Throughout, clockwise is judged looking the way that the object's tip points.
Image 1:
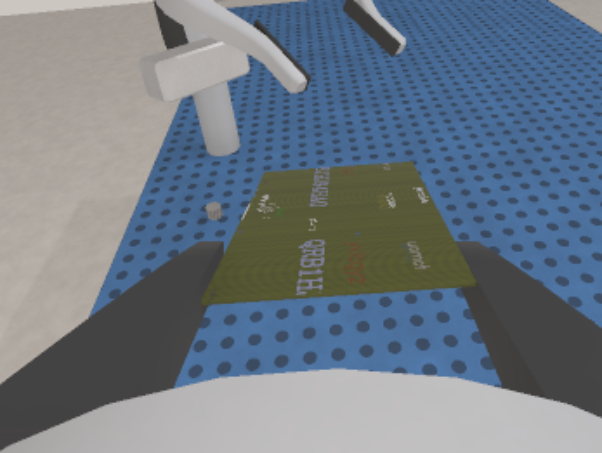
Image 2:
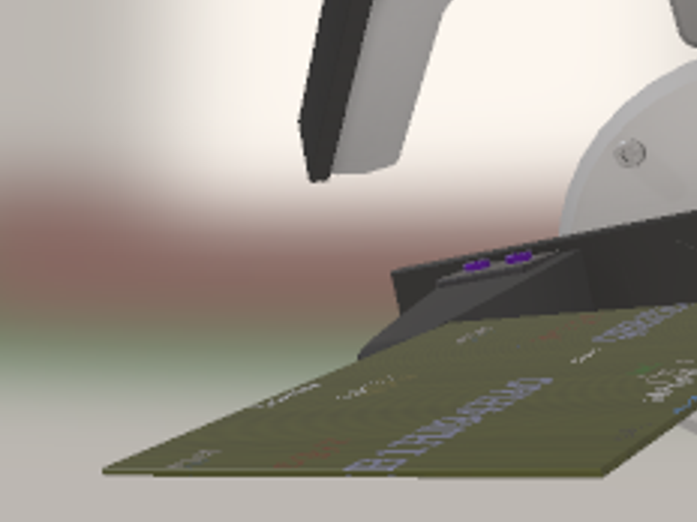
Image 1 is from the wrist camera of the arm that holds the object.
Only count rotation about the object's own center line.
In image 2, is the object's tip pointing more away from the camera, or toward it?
toward
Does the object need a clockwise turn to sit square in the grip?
yes
